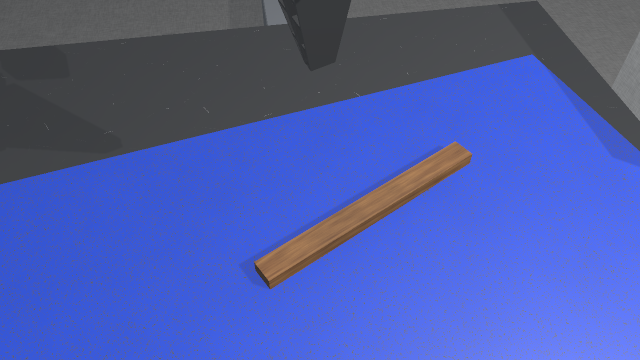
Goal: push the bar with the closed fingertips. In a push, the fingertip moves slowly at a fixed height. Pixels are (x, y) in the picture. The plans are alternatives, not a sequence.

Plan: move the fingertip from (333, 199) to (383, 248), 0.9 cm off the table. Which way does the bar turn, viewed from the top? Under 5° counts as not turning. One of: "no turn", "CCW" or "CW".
CCW

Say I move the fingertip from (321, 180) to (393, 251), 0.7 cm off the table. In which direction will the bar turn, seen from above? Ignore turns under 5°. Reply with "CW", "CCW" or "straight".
CCW

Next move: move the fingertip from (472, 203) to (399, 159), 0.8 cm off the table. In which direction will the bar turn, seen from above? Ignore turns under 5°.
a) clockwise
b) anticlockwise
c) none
b

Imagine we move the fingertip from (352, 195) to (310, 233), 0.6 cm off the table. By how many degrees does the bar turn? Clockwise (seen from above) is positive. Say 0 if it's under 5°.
0

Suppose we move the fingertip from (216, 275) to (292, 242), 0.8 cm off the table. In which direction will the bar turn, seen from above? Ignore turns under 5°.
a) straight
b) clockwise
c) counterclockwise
a
